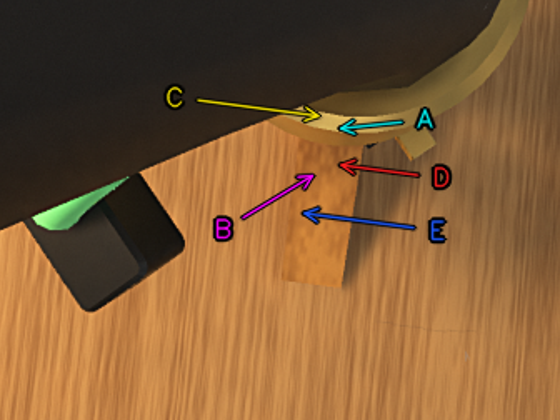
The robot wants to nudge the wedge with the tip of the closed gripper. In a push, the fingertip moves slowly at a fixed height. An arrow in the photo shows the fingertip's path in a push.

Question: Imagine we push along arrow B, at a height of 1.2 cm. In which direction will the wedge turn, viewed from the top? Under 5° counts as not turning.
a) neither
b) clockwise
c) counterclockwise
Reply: c
